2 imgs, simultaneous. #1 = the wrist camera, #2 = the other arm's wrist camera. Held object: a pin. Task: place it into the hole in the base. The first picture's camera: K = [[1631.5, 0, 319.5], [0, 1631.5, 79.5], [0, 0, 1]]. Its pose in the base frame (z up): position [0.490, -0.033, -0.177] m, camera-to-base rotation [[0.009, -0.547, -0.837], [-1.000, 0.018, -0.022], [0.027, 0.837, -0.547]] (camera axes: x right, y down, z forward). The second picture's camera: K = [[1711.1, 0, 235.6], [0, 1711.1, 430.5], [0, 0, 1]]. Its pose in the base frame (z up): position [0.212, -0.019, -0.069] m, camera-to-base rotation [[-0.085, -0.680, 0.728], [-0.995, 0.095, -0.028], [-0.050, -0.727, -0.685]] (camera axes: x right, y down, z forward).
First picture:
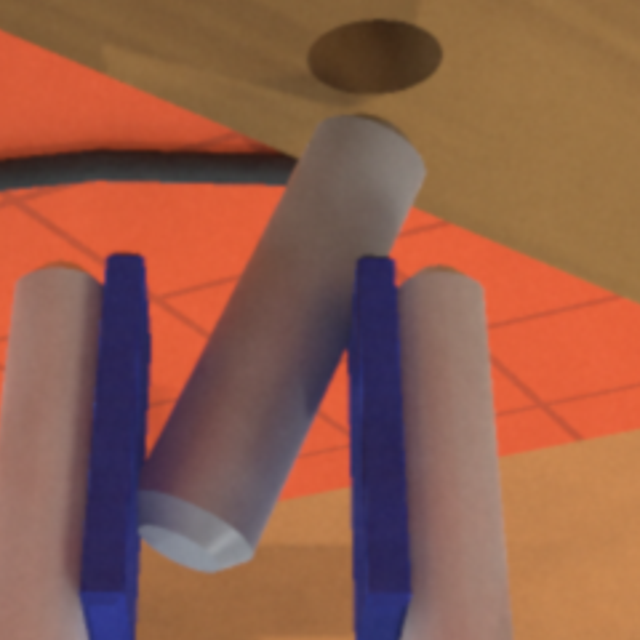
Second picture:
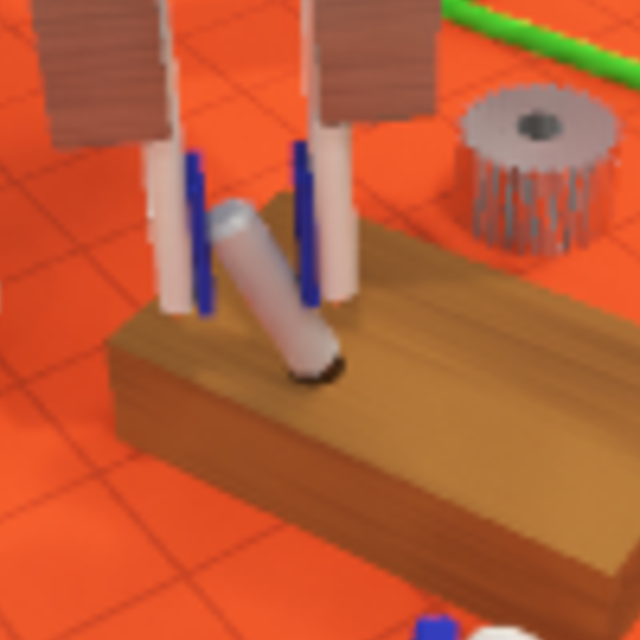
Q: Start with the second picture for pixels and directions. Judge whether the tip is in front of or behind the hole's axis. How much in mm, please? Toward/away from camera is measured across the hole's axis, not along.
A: in front, 3 mm
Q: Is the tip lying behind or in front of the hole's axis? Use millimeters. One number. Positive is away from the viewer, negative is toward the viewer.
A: -3
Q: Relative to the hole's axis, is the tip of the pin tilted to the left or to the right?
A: right
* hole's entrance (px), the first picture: [374, 58]
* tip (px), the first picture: [377, 138]
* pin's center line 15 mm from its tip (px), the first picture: [285, 328]
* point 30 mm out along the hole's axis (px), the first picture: [399, 511]
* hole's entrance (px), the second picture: [315, 366]
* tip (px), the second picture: [318, 361]
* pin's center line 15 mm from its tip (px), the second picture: [272, 289]
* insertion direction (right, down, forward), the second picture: [0.05, 0.73, 0.68]
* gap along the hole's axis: 4 mm
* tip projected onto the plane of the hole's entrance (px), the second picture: [319, 381]
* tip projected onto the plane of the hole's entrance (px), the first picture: [374, 87]
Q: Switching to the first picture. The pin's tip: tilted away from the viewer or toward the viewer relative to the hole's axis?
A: away
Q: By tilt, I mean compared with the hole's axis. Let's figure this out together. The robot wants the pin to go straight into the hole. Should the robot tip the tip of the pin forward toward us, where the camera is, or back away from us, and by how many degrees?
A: Forward toward us, 4 degrees.
